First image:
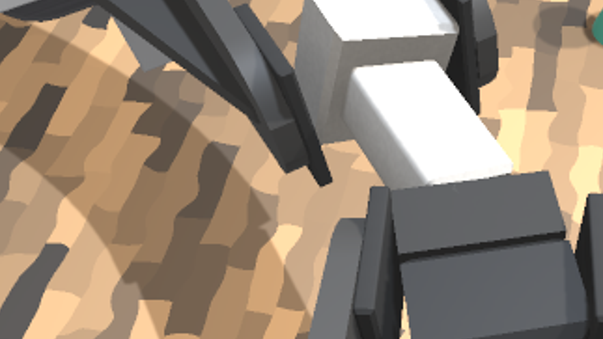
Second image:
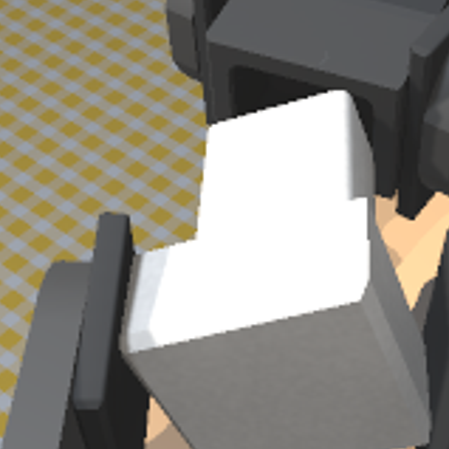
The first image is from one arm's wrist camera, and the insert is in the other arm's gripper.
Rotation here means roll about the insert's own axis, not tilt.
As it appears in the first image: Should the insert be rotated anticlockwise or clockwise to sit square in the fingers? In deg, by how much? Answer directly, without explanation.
21° anticlockwise
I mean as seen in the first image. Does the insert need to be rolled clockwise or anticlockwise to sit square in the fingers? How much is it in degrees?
21° anticlockwise
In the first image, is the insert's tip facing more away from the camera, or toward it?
toward
